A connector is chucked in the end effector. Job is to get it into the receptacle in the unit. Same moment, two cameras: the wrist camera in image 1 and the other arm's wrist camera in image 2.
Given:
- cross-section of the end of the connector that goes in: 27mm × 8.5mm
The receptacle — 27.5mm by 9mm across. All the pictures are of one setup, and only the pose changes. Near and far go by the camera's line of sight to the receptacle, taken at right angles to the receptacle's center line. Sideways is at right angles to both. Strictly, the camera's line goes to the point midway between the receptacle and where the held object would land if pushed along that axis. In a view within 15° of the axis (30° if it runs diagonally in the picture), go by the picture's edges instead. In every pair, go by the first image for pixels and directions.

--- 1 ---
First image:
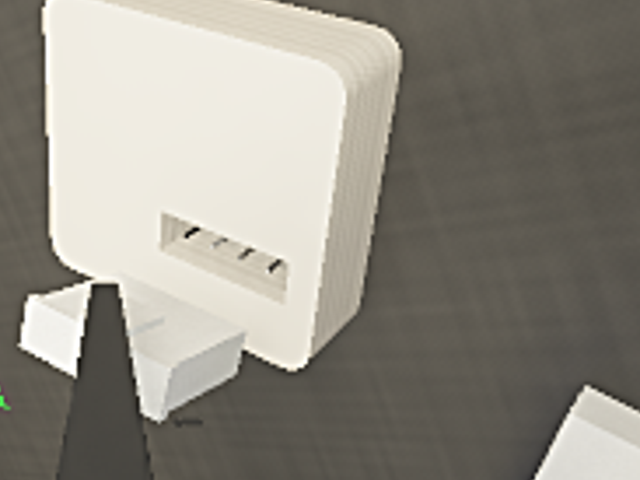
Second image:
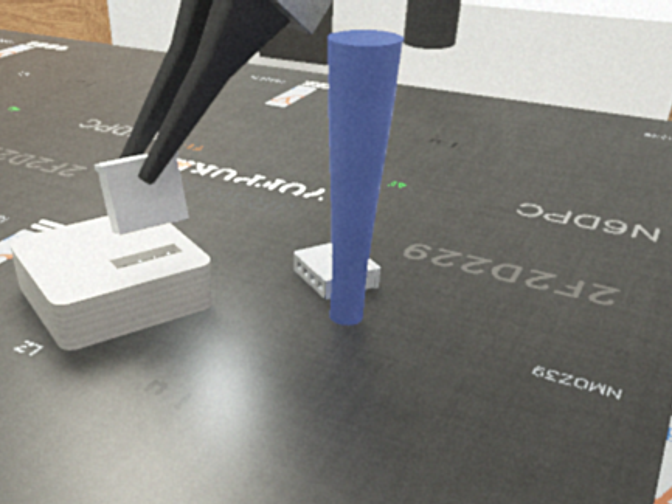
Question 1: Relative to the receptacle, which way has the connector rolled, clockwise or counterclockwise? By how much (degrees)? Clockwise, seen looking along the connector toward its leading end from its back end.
0.0°
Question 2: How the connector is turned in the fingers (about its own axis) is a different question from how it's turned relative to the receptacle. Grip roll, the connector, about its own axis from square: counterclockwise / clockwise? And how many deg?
0.0°
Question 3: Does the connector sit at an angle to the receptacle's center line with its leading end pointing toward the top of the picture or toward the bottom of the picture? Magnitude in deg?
down, 9.6°
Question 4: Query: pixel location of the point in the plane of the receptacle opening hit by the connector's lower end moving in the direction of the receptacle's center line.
(222, 284)

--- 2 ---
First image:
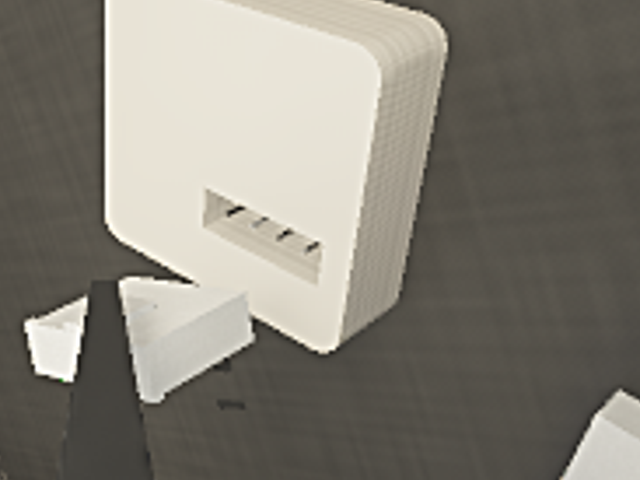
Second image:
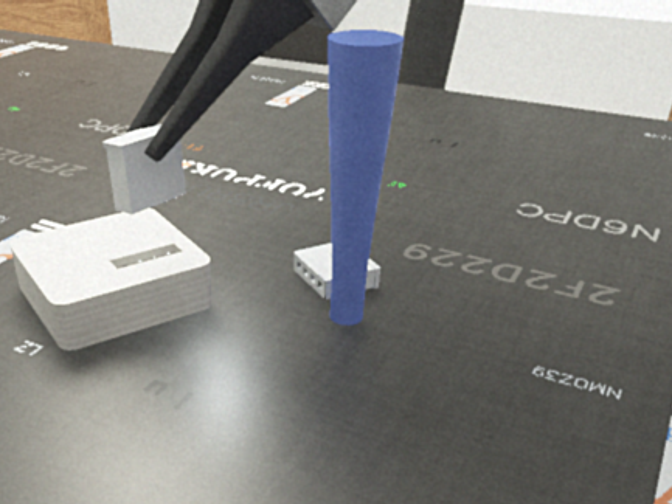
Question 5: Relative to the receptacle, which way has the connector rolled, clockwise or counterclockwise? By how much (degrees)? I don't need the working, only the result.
counterclockwise, 20.3°
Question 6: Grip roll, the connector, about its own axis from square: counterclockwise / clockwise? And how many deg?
counterclockwise, 20.3°
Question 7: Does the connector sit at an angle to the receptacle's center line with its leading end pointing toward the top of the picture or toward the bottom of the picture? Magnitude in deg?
down, 2.6°
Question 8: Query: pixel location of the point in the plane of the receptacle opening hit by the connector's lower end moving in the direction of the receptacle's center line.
(270, 257)

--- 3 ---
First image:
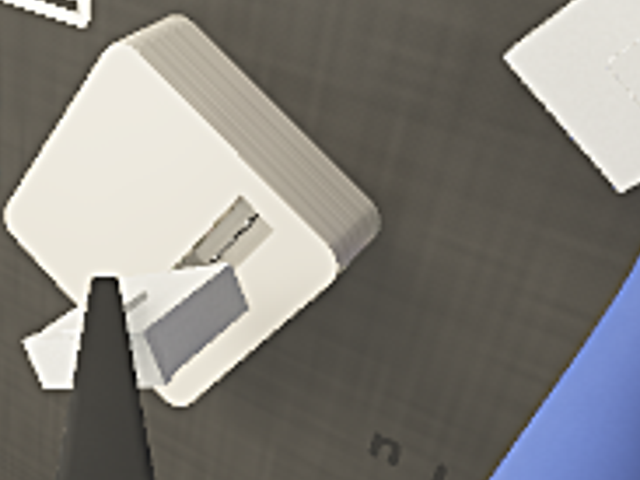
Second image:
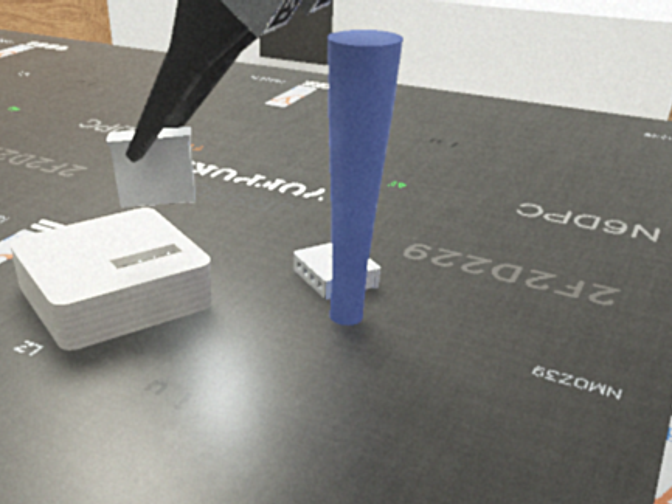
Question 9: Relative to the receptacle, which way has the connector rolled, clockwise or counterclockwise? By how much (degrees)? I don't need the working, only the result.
clockwise, 27.7°
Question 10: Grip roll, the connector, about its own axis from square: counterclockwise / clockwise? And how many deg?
counterclockwise, 30.0°
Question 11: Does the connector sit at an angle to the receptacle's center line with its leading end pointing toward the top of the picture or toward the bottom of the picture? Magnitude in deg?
down, 2.2°
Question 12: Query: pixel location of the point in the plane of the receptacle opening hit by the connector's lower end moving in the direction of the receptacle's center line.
(242, 239)

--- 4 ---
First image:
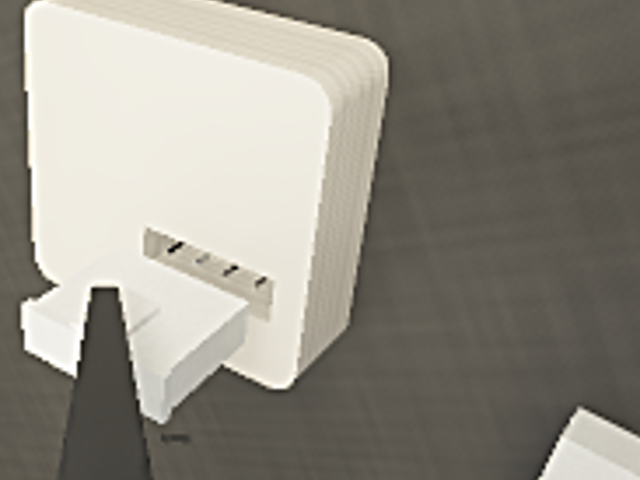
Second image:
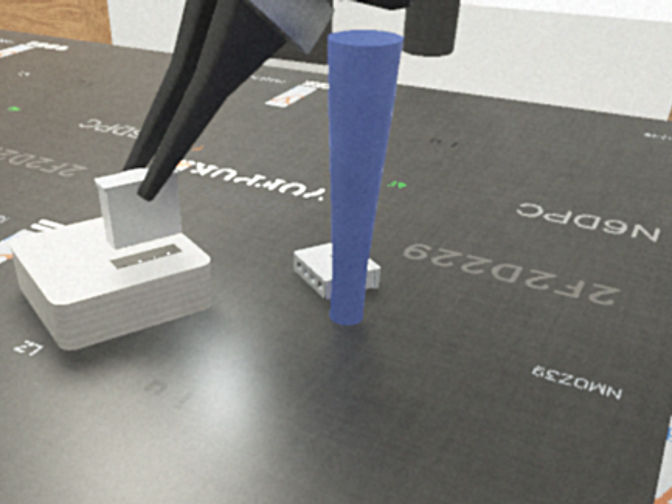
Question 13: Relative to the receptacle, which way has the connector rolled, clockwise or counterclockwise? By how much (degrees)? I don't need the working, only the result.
0.0°
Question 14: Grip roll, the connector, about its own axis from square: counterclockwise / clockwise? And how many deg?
0.0°
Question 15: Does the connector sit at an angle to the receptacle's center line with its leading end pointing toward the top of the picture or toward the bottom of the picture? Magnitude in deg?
0.0°
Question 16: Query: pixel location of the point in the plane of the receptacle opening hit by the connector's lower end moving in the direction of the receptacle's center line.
(205, 273)
